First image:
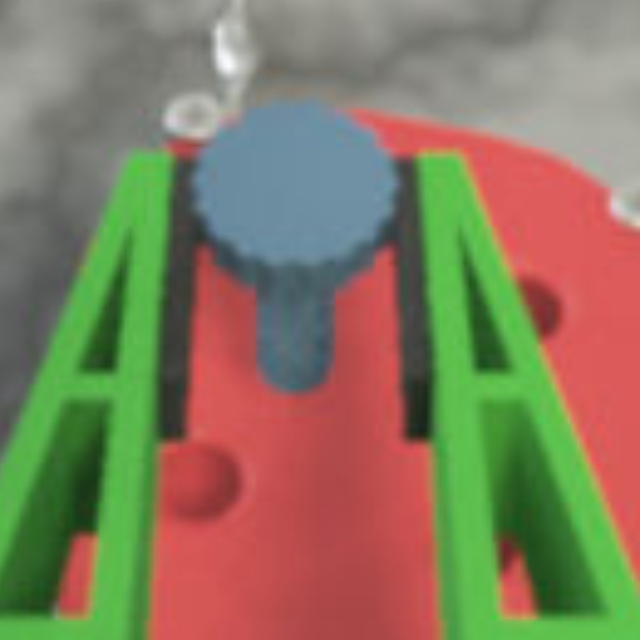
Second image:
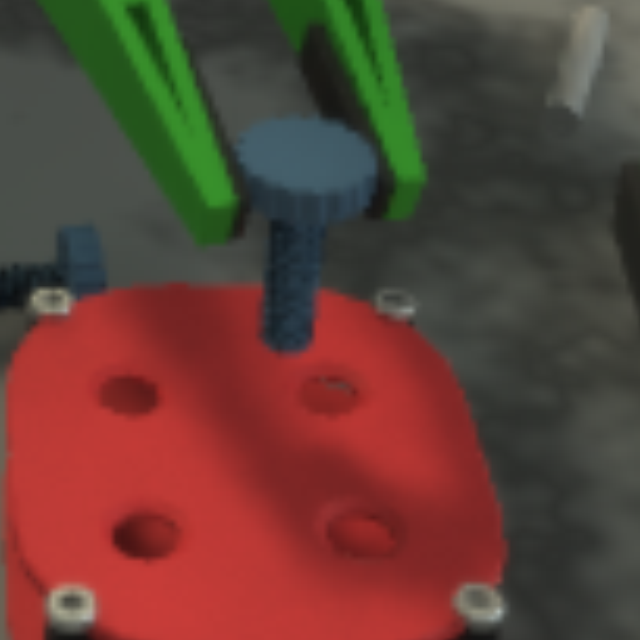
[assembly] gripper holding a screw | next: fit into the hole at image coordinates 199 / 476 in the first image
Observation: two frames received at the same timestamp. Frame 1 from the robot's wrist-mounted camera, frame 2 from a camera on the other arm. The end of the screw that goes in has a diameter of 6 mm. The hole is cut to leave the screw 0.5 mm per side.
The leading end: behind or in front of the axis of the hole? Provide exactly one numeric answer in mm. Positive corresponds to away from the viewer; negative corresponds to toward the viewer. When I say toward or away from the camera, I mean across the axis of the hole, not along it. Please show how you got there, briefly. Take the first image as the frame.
The first image: leading end at (295, 364), hole at (199, 476)
The second image: leading end at (285, 338), hole at (329, 389)
Let g be the gap along the axis, d the offset away from the first image's camera, and s the offset to the right in the first image
s ≈ 7.8 mm
In the first image it looks 7.9 mm out along the axis: 0.49 g + 0.87 d - 0.04 s = 7.9
In the second image it looks 4.6 mm out along the axis: 0.78 g - 0.54 d - 0.3 s = 4.6
Solving: g = 11.1 mm, d = 3.2 mm
=> 3.2
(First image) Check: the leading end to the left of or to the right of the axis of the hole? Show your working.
Leading end at (295, 364), hole at (199, 476)
Gap along the axis ≈ 11.0 mm
Pushed straight in, it lands at (295, 438)
Its miss has a component of 97.1 px to the right
Scale that way ≈ 12.52 px/mm
Offset = 97.1 / 12.52 = 7.8 mm
=> right
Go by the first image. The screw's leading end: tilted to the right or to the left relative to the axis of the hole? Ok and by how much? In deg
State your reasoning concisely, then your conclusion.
Leading end at (295, 364)
20 mm back along its center line: (295, 211)
If it were straight, that would be at (295, 211)
The difference has a component of 0.0 px to the left
At about 14.19 px/mm, that's 0.0 / 14.19 = 0.0 mm
Its top leans asin(0.0 / 20) = 0° that way
=> 0 degrees
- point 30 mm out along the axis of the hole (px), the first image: (185, 260)
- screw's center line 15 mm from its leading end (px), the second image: (298, 222)
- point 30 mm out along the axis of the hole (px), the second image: (357, 163)
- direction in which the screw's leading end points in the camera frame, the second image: [-0.05, 0.88, 0.48]
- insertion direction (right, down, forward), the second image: [-0.05, 0.88, 0.48]
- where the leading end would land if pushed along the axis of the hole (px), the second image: (276, 419)
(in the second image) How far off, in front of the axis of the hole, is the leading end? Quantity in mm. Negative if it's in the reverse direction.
6.4
